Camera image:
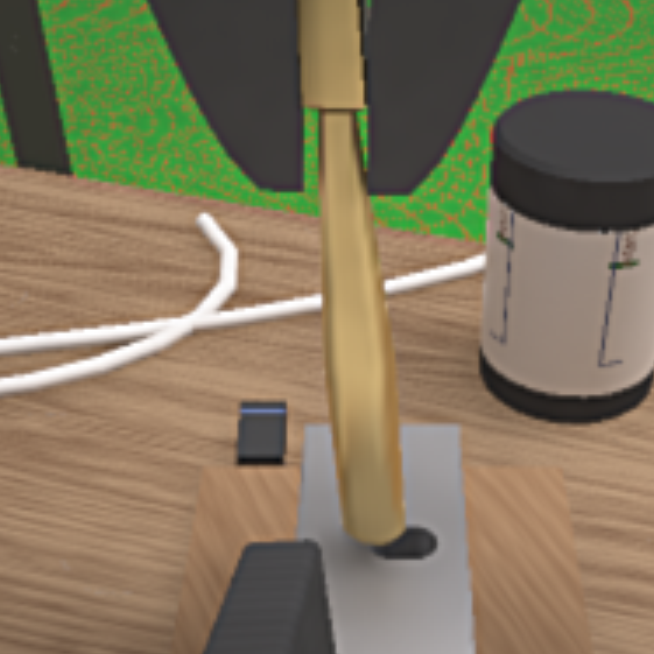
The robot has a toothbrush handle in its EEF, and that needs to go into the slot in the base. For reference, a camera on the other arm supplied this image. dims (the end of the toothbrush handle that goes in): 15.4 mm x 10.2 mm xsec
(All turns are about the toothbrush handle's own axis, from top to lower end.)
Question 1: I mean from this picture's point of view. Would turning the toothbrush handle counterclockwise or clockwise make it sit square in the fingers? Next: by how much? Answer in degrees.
counterclockwise, 10 degrees
